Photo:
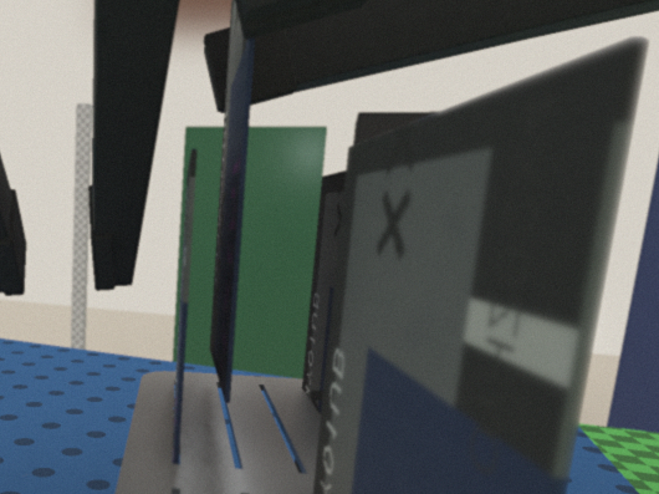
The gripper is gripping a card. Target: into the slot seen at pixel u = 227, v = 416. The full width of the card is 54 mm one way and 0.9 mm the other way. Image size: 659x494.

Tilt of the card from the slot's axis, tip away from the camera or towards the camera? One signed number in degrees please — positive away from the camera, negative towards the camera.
-3
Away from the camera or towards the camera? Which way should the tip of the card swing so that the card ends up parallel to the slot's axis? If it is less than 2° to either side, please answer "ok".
away
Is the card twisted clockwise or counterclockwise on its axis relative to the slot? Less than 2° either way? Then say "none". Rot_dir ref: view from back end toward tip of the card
none
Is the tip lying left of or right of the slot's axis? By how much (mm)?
left, 2.6 mm
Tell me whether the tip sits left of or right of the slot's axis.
left
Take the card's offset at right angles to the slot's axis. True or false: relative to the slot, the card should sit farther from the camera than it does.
False
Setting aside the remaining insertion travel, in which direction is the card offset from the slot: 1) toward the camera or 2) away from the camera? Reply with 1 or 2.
2
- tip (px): (217, 371)
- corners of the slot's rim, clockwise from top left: (216, 382), (221, 383), (242, 466), (234, 466)
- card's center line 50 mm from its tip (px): (233, 136)
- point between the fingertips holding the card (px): (219, 37)
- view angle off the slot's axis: 72°
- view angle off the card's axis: 78°
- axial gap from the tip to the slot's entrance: 7.9 mm
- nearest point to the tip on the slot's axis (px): (229, 380)
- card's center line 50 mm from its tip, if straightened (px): (234, 134)
